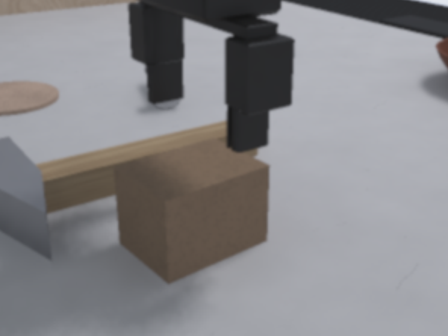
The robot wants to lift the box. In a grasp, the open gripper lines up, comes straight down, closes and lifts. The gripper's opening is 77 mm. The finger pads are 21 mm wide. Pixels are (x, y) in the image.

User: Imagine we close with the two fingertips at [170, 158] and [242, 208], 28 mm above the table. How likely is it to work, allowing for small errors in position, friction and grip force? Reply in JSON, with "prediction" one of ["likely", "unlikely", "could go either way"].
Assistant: {"prediction": "could go either way"}
